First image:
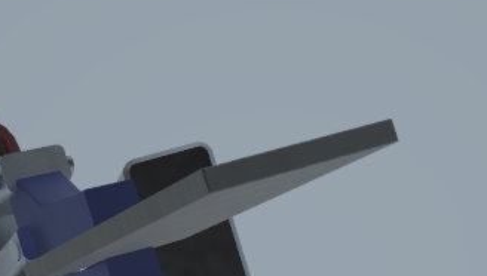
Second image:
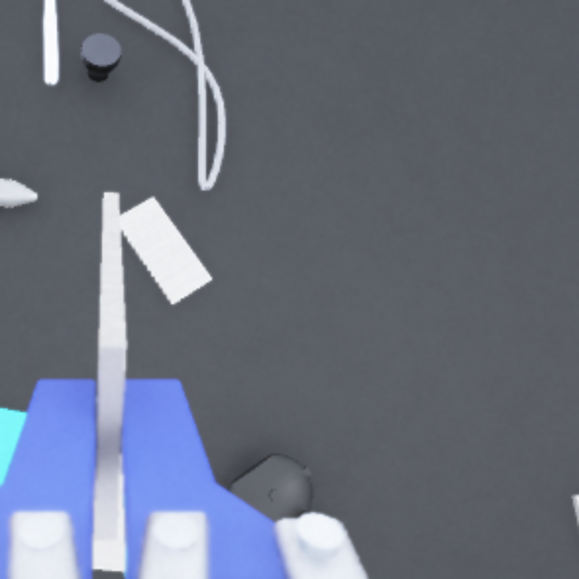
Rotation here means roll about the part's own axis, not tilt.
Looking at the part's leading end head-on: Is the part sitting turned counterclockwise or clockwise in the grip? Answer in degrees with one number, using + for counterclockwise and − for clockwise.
1.8
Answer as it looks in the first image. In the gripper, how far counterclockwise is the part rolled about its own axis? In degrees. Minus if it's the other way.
1.8
